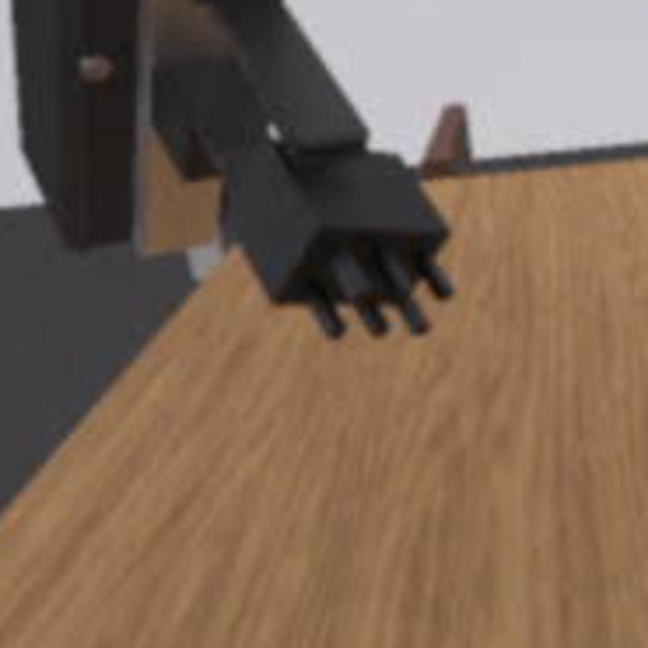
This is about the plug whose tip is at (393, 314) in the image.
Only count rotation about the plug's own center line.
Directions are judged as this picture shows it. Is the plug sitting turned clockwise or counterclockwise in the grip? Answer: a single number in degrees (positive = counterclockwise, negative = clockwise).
-19
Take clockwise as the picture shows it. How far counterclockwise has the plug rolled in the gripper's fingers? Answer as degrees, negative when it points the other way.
-19
